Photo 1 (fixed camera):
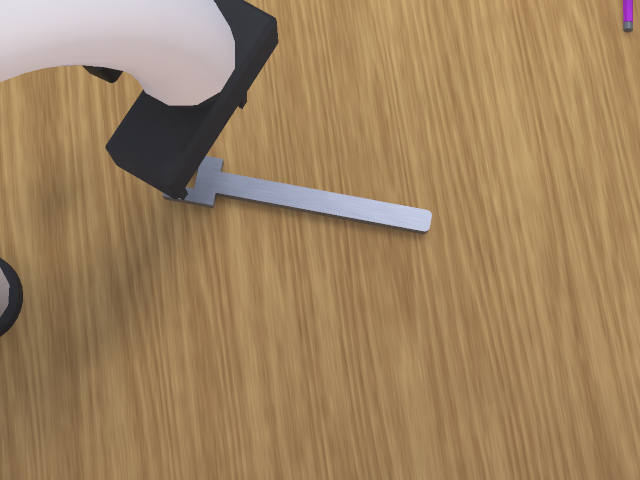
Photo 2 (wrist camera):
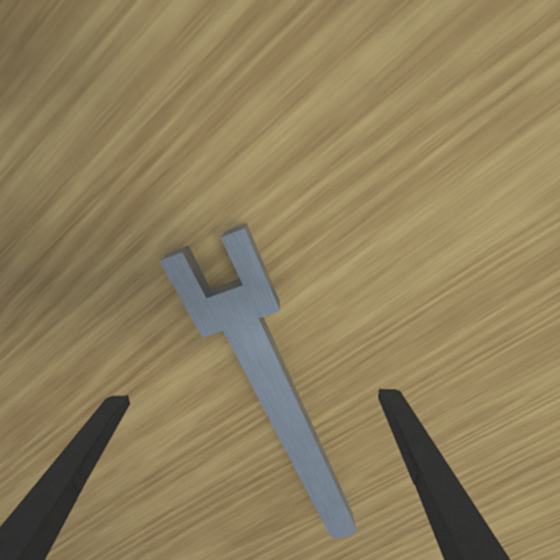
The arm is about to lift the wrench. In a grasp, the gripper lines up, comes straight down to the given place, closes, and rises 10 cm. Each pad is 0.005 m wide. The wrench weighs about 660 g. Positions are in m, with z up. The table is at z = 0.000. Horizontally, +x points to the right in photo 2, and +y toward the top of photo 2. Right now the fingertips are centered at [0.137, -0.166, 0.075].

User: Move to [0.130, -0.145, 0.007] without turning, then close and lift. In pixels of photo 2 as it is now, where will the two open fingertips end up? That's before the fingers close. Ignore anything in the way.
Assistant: [163, 279] and [335, 276]

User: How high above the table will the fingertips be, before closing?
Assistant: 0.007 m

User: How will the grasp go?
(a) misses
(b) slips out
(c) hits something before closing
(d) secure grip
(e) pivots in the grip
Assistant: e

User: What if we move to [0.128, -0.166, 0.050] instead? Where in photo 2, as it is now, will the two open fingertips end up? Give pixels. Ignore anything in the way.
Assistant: [134, 358] and [343, 353]

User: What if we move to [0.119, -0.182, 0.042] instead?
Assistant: [128, 376] and [319, 371]

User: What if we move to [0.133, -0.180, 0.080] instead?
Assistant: [122, 435] and [367, 429]

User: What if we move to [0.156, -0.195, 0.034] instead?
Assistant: [207, 384] and [383, 379]

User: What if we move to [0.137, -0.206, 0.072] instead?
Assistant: [149, 463] and [364, 458]

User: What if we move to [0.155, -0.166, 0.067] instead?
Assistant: [182, 383] and [416, 378]
